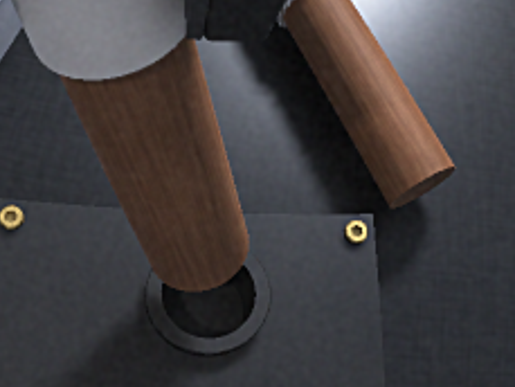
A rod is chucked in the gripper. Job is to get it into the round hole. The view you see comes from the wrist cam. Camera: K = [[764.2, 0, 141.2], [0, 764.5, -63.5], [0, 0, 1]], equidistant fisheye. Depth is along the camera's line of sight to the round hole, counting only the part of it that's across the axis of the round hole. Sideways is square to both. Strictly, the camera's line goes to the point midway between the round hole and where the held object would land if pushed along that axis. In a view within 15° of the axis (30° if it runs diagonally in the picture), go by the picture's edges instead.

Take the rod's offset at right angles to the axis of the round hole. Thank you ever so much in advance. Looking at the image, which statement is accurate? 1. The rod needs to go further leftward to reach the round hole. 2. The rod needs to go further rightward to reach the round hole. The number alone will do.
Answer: 2
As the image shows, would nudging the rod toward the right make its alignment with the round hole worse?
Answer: No
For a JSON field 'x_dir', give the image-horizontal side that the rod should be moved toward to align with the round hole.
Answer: right
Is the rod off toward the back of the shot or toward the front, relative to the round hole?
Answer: Toward the back
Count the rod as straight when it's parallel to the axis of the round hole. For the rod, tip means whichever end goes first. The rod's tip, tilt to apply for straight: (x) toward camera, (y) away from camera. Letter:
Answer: y
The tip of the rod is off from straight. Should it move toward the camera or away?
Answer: away
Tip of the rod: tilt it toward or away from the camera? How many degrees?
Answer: Away, 6°
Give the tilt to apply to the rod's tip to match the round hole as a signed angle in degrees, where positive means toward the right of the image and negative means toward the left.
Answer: -20°
